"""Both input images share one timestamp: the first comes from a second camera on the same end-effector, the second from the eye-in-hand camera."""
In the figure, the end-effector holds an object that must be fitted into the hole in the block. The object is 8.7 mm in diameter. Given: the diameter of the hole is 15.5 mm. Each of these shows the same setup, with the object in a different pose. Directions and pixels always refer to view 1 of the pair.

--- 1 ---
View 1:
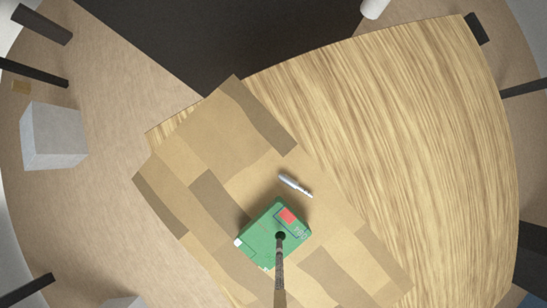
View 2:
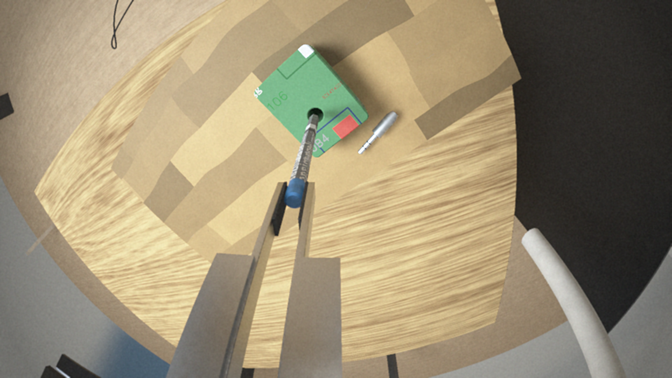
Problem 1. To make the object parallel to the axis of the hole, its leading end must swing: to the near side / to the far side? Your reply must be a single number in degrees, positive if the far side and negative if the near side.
-1

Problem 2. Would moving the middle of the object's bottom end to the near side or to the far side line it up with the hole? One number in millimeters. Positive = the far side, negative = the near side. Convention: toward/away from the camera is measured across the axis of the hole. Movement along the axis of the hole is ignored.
0

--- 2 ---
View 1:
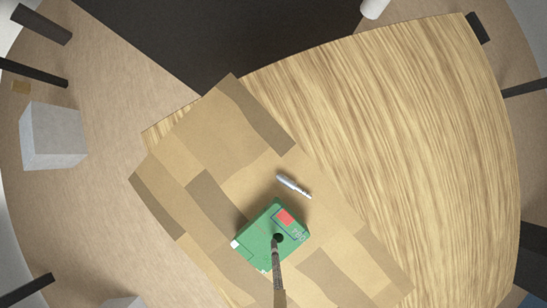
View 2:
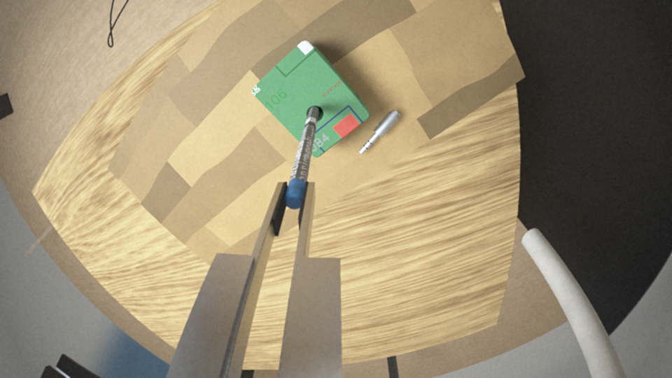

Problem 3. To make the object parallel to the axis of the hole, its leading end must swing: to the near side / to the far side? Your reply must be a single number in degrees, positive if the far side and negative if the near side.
-1

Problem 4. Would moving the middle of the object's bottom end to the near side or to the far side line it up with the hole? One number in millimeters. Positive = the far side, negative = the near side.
-1

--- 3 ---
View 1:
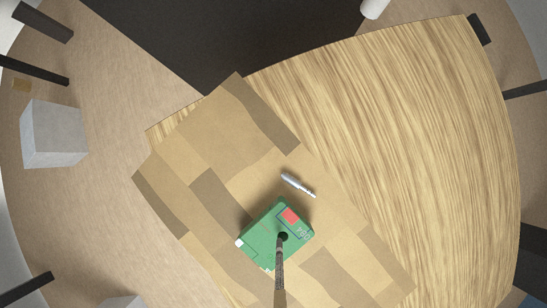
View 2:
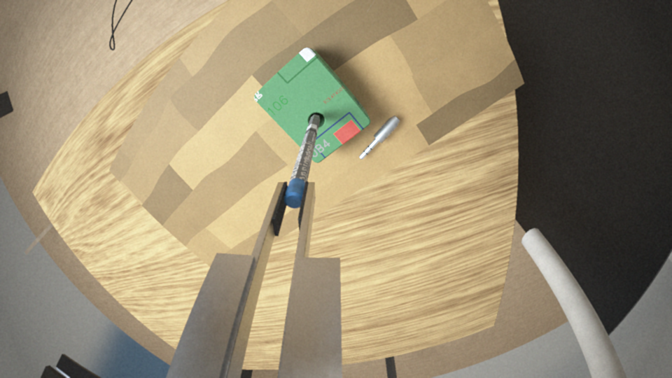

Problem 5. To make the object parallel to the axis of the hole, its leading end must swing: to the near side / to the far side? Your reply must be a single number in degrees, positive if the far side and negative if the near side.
0

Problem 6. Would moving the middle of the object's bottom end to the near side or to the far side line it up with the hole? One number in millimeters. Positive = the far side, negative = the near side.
0

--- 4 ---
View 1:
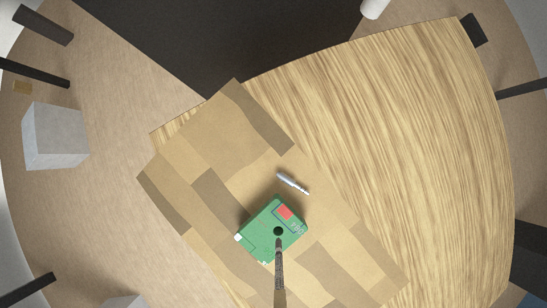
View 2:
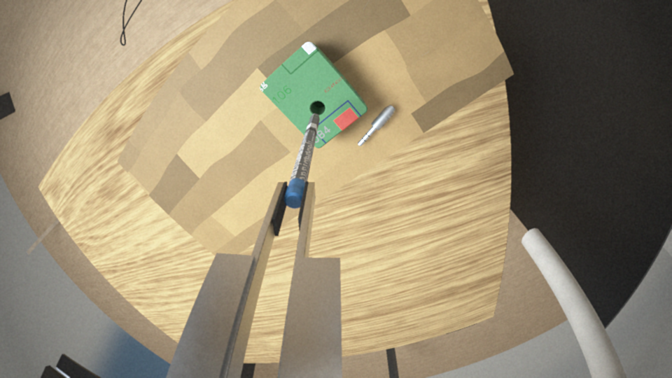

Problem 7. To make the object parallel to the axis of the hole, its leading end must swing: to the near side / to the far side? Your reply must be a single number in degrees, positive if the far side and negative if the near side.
0

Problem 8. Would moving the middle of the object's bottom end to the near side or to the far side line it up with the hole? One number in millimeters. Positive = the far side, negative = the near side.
0
